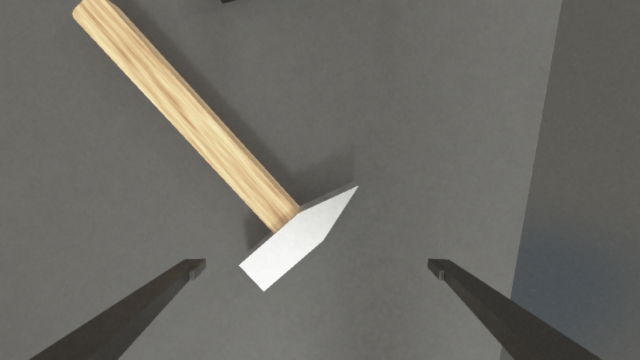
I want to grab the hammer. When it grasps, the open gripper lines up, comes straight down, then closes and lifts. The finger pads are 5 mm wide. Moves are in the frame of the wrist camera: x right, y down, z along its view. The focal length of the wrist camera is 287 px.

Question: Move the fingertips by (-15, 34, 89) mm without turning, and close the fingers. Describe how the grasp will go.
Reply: A finger catches its edge, and pushes it aside.

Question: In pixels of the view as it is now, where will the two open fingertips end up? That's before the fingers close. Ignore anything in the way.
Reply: (231, 273) and (365, 273)

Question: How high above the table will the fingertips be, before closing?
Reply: 10 mm

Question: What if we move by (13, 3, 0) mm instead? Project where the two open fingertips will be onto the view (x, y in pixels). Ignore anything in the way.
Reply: (232, 268) and (453, 268)

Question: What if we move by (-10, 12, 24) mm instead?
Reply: (205, 272) and (394, 272)

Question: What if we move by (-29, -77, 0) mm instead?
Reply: (146, 100) and (367, 102)

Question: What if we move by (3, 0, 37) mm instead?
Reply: (235, 245) and (409, 245)

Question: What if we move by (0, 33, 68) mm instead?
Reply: (244, 281) and (392, 281)

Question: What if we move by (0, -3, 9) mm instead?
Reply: (213, 251) and (420, 251)

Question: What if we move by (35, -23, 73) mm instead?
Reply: (293, 203) and (437, 203)

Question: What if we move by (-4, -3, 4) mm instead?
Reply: (201, 253) and (415, 253)
